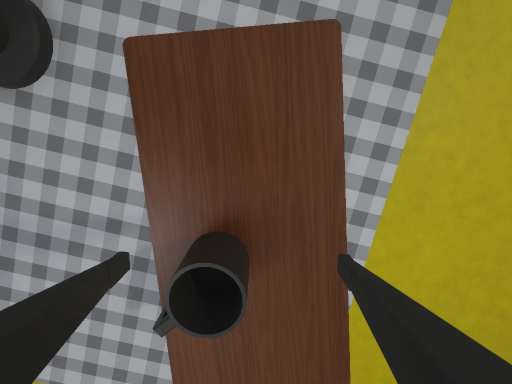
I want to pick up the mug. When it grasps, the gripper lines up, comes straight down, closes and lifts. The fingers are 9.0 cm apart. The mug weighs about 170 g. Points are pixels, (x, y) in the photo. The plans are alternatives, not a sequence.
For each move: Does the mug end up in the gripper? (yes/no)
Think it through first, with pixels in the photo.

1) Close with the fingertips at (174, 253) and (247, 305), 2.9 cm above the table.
Way in: clear.
The fingers overlap it by 5.2 cm from their tips.
Width at the pads: 6.6 cm
Once gripped, the pads press on it about 10° from head-on.
Weight: about 170 g
Center of mass: (208, 279), 0.1 cm horizontally from the middle of where it's gripped
The pads can hold that.
Answer: yes

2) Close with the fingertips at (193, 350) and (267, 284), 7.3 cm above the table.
Way in: clear.
The fingers overlap it by 0.8 cm from their tips.
They meet a corner or a slope.
That's too steep for friction to hold.
Answer: no

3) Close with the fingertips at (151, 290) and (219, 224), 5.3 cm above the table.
Way in: clear.
The fingers overlap it by 2.9 cm from their tips.
They only catch its edge, so the first finger pushes it aside.
Answer: no

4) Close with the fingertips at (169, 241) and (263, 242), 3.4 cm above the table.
Way in: clear.
The fingers overlap it by 4.8 cm from their tips.
They meet a corner or a slope.
That's too steep for friction to hold.
Answer: no

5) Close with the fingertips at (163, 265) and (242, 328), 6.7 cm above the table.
Way in: clear.
The fingers overlap it by 1.4 cm from their tips.
Width at the pads: 6.6 cm
Once gripped, the pads press on it about 10° from head-on.
Weight: about 170 g
Center of mass: (208, 279), 0.2 cm horizontally from the middle of where it's gripped
The pads can hold that.
Answer: yes
